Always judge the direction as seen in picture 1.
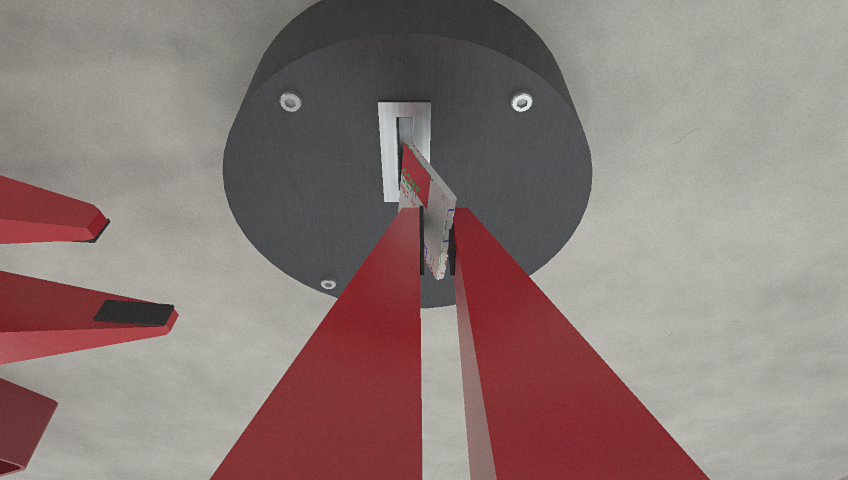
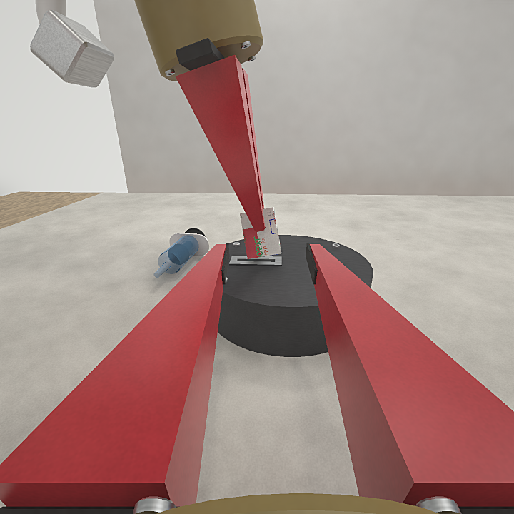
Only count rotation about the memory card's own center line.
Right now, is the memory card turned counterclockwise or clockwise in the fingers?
Clockwise
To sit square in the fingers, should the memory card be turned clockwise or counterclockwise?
Counterclockwise
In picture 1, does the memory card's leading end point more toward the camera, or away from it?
Away
